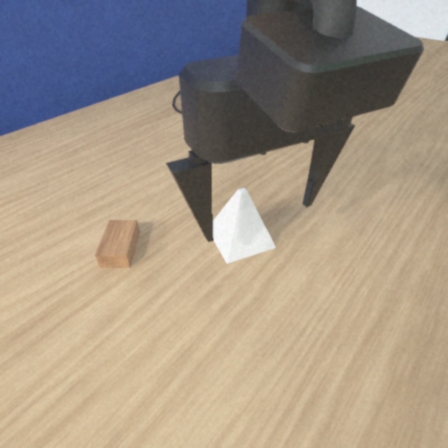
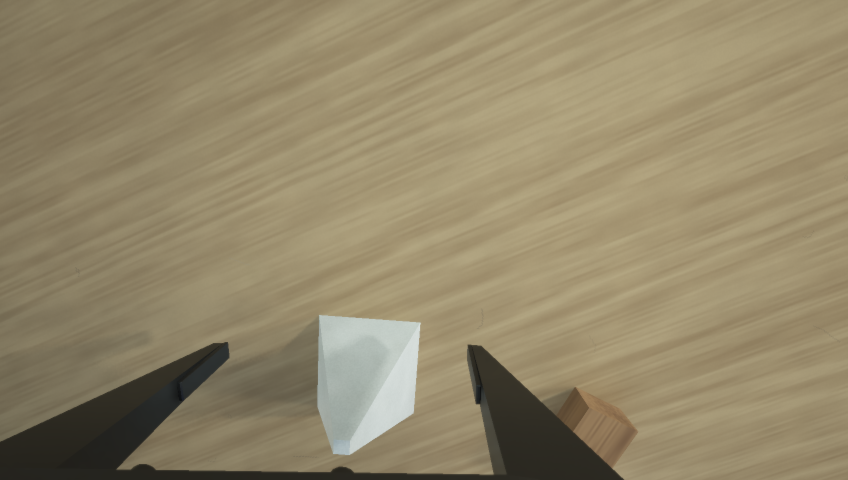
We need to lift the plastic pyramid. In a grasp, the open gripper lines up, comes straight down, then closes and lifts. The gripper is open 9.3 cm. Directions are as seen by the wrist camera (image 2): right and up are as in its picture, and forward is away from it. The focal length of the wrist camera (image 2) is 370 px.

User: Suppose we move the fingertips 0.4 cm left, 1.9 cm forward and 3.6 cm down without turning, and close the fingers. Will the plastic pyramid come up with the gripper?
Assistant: Yes

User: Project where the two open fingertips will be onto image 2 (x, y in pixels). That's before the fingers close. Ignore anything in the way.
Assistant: [243, 417] and [453, 420]
